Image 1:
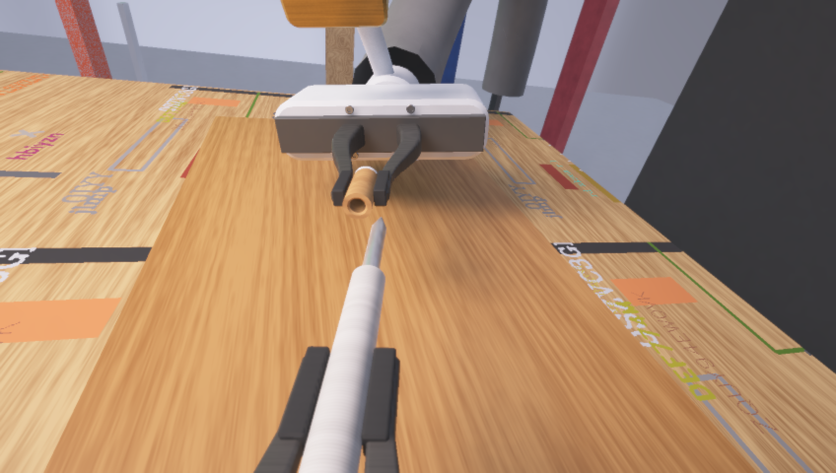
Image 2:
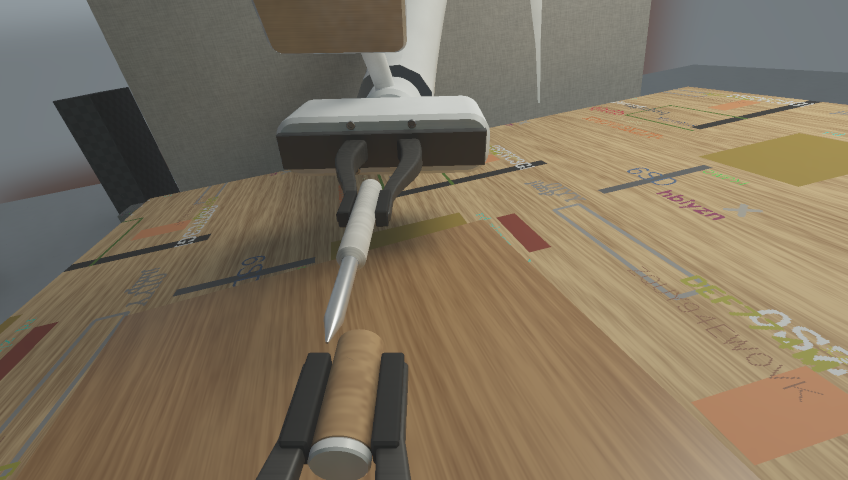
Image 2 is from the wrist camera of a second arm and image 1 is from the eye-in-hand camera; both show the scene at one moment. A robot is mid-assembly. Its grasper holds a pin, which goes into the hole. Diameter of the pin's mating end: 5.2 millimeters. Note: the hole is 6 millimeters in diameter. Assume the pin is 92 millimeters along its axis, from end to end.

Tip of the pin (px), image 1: [381, 217]
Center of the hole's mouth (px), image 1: [357, 206]
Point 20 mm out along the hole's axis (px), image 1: [347, 234]
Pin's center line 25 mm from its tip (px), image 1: [373, 257]
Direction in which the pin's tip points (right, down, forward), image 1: [0.02, -0.52, 0.85]
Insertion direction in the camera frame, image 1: [0.02, -0.52, 0.85]
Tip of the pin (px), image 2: [327, 342]
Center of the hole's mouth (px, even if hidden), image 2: [361, 346]
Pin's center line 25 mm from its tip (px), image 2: [345, 279]
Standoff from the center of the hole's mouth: 4 mm
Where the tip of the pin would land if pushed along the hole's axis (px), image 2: [323, 354]
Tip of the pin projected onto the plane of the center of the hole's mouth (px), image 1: [382, 213]
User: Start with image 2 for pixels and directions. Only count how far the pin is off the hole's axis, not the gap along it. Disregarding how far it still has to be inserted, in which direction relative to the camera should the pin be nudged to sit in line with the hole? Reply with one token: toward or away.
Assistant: toward
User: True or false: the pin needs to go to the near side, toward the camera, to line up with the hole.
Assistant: True
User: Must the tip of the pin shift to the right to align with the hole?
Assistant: Yes
